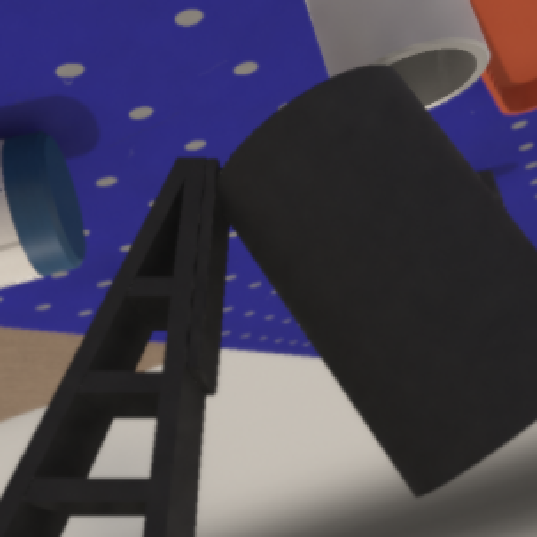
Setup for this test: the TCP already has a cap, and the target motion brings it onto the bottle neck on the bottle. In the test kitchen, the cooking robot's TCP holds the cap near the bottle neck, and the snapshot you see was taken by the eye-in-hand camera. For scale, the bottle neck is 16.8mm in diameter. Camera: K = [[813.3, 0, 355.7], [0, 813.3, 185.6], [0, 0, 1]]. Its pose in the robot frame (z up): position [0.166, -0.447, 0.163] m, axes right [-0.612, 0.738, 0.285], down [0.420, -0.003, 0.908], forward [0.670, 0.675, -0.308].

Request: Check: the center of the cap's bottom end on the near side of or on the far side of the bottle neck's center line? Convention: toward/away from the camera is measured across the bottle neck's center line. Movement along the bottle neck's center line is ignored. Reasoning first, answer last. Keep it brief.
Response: Leading end at [307, 138], bottle neck at [414, 84]
Gap along the axis ≈ 5.1 mm
Pushed straight on, it lands at [293, 91]
Its miss has a component of 31.5 px to the near side
Scale that way ≈ 4.13 px/mm
Offset = 31.5 / 4.13 = 7.6 mm
So: Near side

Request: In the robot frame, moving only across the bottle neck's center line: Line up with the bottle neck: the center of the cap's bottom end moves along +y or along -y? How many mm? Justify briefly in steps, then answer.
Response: Move right ≈ 11.9 mm, along [-0.74, 0.68, 0.00]
Move to the far side ≈ 7.6 mm, along [0.68, 0.74, 0.00]
y: 11.9 × 0.68 + 7.6 × 0.74 = 13.7 mm
So: +y, 13.7 mm

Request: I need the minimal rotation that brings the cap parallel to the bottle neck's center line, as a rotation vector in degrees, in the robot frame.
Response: [15, 11, 0]

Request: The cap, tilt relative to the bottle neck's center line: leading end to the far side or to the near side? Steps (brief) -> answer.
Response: If it were straight, the cap would be seen about 68° from end-on
It's seen about 71° from end-on
Its rear end leans 71 - 68 = 3° to the far side, so its leading end points to the near side
So: Near side

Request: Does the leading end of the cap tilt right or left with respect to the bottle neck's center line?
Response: Left

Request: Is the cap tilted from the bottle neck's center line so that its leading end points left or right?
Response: Left

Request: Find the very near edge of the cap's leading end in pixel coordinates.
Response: [287, 101]

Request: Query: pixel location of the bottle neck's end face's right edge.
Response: [490, 58]

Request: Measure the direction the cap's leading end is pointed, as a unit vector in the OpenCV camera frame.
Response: [-0.57, -0.78, 0.25]

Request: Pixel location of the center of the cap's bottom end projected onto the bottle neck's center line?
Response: [430, 127]
